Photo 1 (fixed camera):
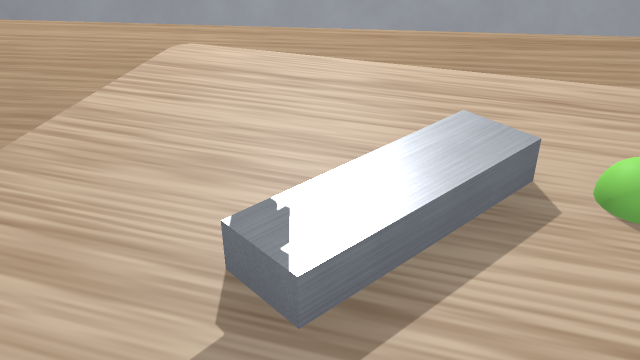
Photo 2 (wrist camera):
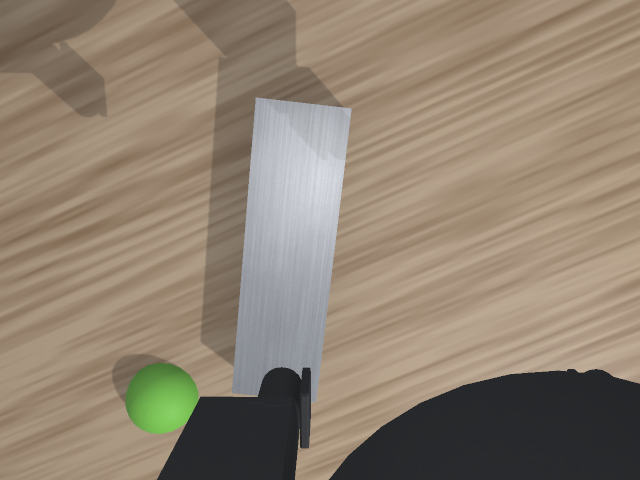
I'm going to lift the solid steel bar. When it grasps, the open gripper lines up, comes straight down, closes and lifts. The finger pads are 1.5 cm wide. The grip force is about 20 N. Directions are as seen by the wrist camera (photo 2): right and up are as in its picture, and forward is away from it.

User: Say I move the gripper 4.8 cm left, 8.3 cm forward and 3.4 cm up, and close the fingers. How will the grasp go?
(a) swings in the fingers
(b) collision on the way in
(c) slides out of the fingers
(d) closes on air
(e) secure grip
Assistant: e

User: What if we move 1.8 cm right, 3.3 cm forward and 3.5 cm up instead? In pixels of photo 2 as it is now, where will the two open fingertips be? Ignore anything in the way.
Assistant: (362, 263) and (562, 263)

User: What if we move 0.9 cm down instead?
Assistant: (310, 423) and (563, 425)

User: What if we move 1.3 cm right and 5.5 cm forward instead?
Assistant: (344, 345) and (520, 346)

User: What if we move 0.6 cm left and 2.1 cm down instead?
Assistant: (291, 466) and (543, 468)
